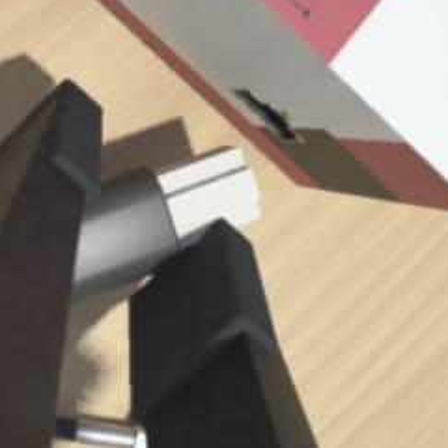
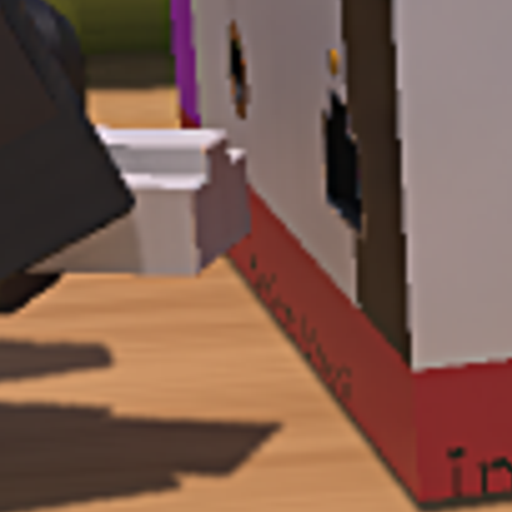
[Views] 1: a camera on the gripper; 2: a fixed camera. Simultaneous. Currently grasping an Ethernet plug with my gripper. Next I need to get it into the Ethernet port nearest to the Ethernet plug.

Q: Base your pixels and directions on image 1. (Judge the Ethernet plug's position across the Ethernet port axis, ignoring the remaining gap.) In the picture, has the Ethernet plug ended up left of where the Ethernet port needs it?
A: No
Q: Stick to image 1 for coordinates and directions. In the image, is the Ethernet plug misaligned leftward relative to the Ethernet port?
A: No
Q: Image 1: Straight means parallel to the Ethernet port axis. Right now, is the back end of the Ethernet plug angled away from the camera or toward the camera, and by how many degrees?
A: Toward the camera, 11 degrees
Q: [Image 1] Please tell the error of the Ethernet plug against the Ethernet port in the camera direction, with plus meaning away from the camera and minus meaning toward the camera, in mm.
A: +2.3 mm
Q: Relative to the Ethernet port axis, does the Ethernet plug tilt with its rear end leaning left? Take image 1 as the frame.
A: yes
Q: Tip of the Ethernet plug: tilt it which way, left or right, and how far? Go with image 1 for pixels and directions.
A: 29° to the left
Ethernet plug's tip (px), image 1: (243, 180)
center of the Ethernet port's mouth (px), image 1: (265, 115)
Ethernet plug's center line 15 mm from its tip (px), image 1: (157, 212)
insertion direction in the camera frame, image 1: [0.63, -0.75, 0.18]
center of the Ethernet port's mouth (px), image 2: (342, 172)
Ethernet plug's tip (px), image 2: (222, 211)
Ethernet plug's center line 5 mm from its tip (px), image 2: (158, 209)
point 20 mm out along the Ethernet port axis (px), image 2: (75, 199)
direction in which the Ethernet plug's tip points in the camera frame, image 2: [0.97, 0.04, -0.25]
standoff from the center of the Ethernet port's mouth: 10.0 mm
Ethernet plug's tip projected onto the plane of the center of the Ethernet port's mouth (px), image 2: (355, 197)
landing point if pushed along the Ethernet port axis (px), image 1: (281, 132)
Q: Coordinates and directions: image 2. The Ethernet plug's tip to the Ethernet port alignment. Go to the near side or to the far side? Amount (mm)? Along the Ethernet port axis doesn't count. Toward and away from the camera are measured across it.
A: 3.9 mm to the far side
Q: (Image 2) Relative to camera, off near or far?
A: Near
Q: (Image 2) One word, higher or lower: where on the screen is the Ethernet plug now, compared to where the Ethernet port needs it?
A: lower
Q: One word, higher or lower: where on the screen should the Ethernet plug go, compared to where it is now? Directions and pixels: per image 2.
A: higher
